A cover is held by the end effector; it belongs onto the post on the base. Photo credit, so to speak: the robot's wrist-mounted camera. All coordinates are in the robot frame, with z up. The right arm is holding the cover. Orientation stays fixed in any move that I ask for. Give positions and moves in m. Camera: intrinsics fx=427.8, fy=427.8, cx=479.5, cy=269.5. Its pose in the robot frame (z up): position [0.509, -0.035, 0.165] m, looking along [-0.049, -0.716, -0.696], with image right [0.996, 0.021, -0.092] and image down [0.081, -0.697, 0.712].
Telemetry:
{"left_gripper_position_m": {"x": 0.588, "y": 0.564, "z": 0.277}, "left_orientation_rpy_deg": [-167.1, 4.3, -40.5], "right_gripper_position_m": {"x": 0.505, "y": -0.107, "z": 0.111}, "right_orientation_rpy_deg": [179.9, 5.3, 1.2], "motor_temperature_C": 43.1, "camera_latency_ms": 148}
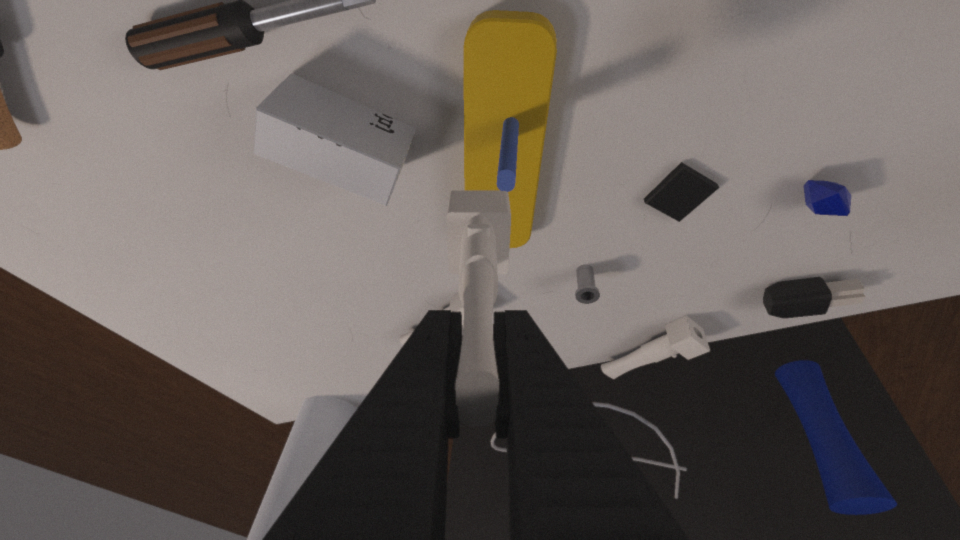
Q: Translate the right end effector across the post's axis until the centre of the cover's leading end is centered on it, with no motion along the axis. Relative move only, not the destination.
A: {"x": 0.007, "y": -0.001, "z": 0.000}
